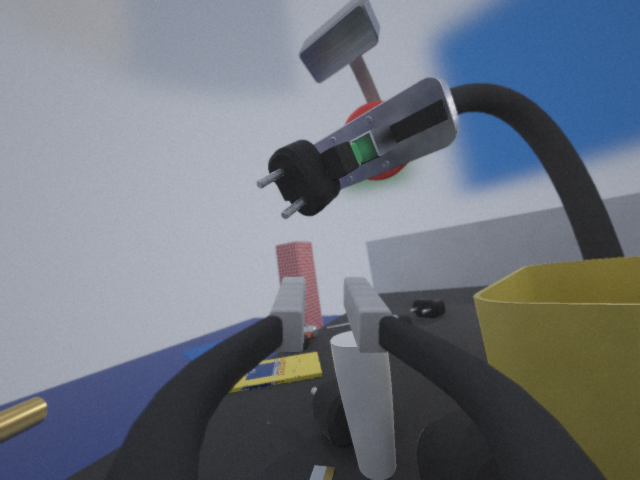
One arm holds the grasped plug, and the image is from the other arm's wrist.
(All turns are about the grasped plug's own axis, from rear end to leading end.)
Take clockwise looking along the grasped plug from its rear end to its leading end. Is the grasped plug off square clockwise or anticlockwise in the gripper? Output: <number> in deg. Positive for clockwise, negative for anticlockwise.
12.1
